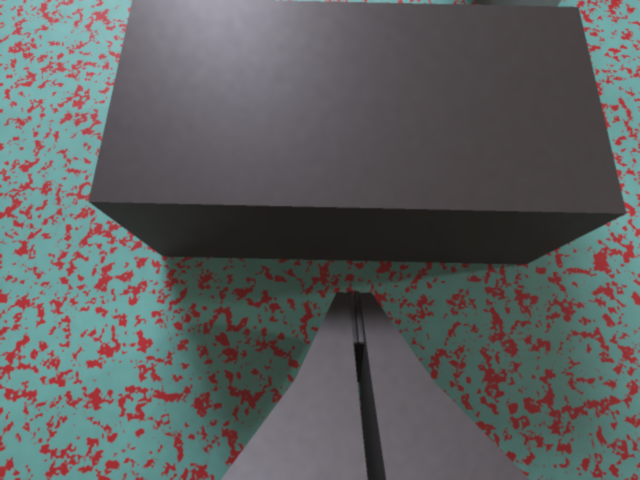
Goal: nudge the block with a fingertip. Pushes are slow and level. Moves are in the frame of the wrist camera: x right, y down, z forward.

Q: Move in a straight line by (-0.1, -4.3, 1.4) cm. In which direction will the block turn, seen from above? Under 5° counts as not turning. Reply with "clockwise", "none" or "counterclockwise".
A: none
